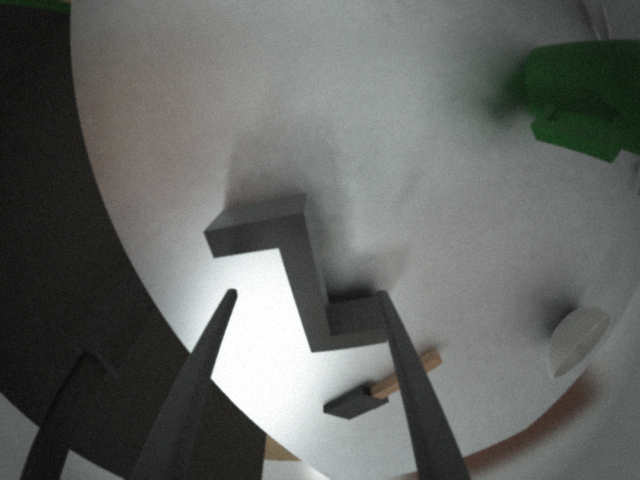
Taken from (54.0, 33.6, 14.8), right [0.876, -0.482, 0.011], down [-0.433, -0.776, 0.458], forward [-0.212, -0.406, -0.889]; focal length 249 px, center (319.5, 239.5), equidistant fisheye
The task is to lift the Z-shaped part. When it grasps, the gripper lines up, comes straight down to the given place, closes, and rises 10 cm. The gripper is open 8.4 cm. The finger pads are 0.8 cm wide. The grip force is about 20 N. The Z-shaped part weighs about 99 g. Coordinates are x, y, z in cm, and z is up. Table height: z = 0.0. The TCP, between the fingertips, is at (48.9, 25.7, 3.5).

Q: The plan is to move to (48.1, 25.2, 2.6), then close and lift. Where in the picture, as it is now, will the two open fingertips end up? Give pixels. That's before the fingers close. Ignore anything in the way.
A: (237, 293) and (366, 295)

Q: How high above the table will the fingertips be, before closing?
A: 2.6 cm

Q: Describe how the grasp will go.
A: It's held firmly, and lifts cleanly.

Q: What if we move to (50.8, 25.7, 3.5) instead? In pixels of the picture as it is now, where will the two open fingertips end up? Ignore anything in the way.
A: (262, 281) and (405, 280)

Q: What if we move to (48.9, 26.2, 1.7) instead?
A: (239, 269) and (368, 271)
